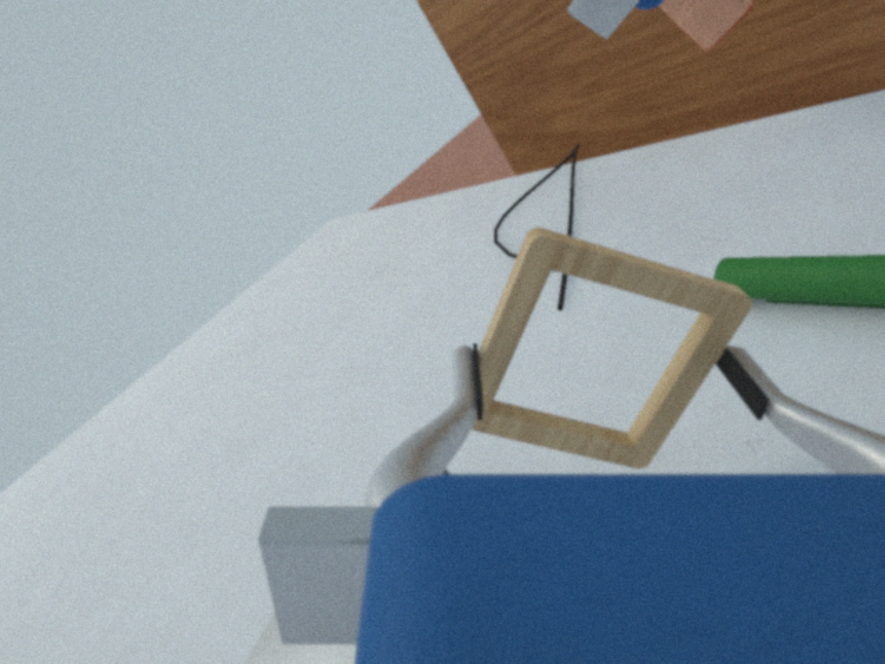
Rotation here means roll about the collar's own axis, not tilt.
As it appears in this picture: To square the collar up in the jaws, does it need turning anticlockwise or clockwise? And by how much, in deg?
anticlockwise, 17°
